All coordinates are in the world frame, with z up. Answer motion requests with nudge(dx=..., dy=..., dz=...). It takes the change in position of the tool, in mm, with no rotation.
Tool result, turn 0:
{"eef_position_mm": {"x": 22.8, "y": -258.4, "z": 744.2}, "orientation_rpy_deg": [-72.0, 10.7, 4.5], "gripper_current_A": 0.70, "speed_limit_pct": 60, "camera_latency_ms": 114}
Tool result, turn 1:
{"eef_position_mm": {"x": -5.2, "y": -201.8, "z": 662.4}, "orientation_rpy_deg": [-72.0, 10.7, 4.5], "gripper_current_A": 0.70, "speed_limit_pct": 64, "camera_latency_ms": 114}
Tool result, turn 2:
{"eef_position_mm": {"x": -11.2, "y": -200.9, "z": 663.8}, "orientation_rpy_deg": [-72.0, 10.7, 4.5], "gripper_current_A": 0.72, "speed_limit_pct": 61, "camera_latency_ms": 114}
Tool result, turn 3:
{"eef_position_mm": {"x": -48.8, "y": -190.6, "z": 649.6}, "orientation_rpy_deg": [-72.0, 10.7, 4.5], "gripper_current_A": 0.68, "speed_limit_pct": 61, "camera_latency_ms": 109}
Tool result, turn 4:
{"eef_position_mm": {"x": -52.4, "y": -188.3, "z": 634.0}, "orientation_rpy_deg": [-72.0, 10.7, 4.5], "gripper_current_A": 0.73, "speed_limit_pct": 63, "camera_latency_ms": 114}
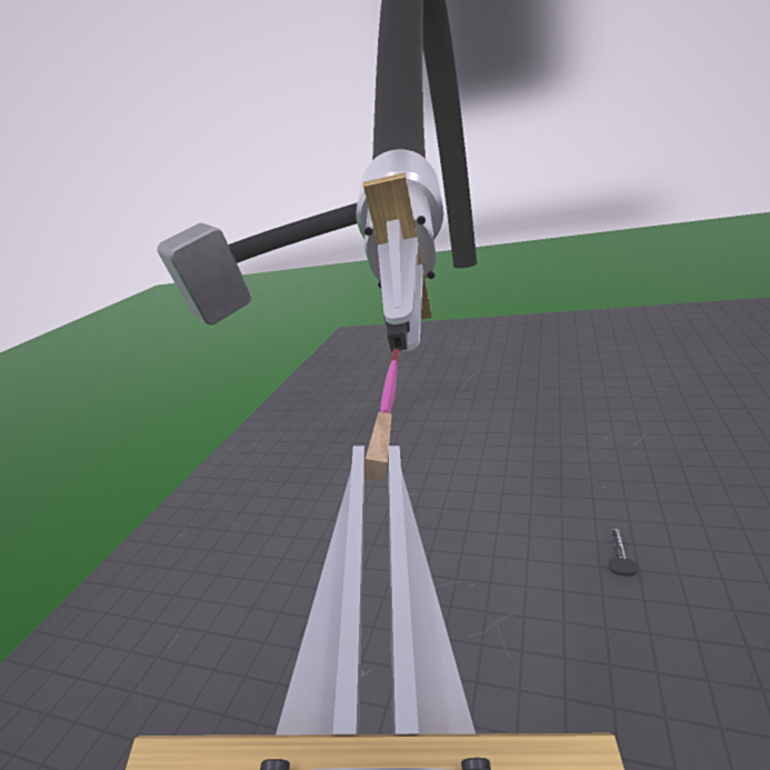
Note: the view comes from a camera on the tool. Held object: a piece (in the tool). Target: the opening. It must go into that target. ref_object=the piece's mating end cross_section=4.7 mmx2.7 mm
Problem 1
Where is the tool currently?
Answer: {"x": -52.4, "y": -188.3, "z": 634.0}
